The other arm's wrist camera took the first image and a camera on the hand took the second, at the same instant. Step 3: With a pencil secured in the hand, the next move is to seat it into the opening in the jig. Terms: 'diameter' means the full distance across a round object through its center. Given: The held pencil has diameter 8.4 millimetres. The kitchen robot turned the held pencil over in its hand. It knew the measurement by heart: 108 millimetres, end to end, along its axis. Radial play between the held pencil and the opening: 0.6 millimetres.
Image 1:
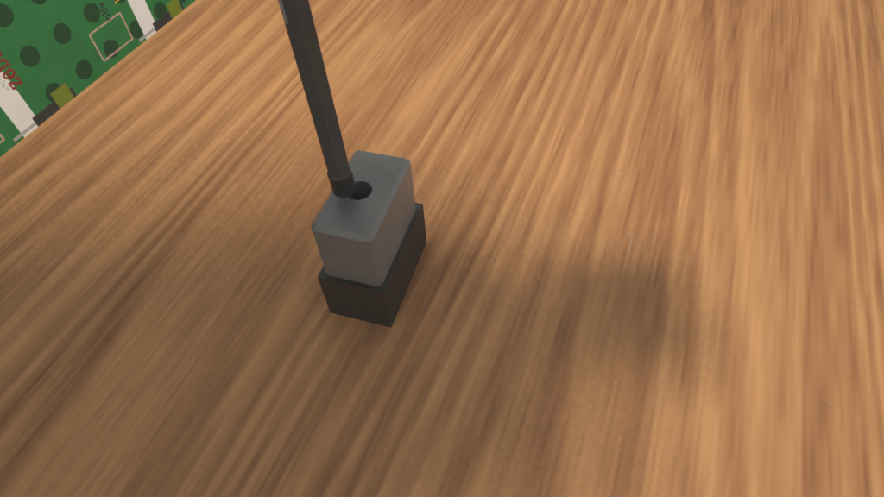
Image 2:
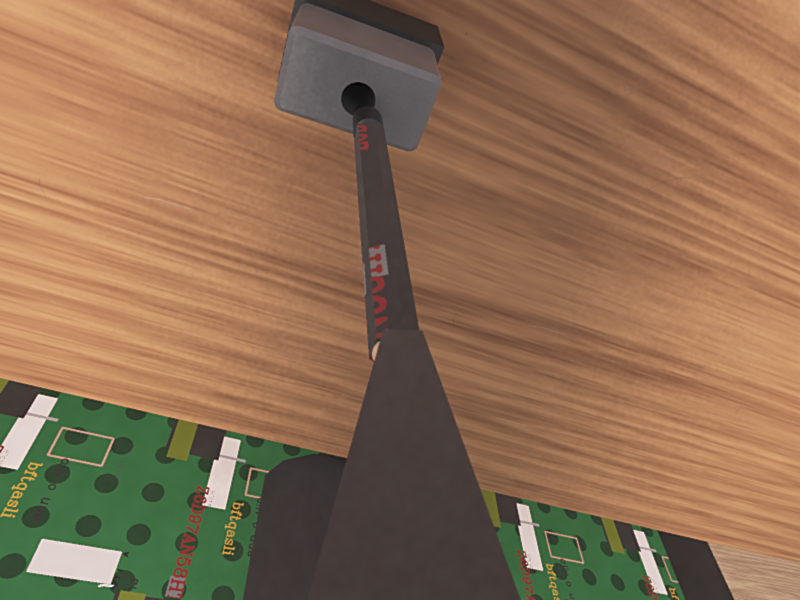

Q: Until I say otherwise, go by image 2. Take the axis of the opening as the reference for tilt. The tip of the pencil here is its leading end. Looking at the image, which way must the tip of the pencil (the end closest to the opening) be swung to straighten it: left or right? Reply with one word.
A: right

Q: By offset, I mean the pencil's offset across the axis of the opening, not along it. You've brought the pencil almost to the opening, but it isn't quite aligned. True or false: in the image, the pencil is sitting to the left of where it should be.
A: False

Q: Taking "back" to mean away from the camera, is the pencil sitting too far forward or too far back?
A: too far back
